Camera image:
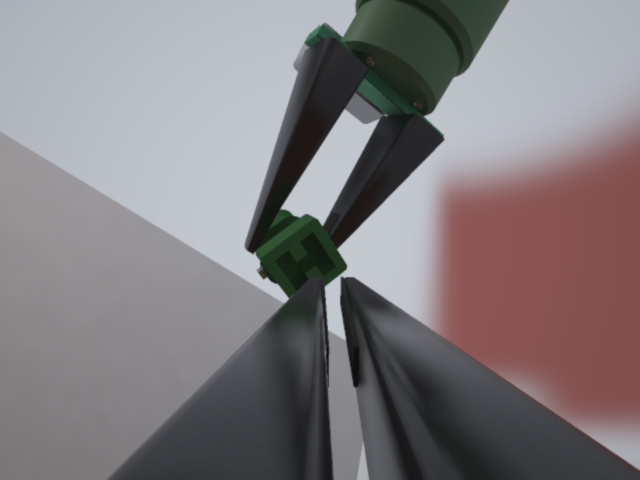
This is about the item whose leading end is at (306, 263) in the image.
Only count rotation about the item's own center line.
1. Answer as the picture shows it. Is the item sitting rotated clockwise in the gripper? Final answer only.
Yes
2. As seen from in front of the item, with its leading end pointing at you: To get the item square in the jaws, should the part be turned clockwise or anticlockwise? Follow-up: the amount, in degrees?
Anticlockwise, 24 degrees
